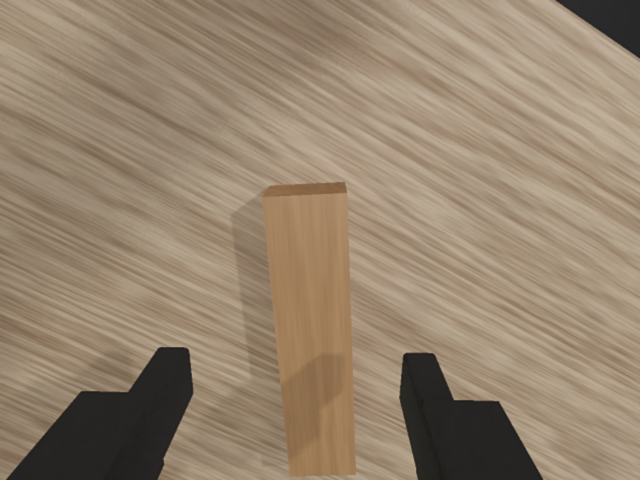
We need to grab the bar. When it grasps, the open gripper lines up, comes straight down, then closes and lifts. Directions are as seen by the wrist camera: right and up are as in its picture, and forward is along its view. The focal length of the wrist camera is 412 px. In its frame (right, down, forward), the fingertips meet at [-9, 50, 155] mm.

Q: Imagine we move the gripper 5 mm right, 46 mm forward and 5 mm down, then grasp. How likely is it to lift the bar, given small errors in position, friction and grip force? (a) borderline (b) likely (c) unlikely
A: a

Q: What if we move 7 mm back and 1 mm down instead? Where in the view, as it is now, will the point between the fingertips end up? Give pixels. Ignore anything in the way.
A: [295, 379]

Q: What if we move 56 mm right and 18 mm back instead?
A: [461, 388]

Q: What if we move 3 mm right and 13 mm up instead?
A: [305, 336]

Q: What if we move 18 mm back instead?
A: [293, 389]

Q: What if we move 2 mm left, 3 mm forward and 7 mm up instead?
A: [291, 351]

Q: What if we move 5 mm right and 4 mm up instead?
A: [309, 359]

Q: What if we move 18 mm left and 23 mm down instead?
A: [249, 433]
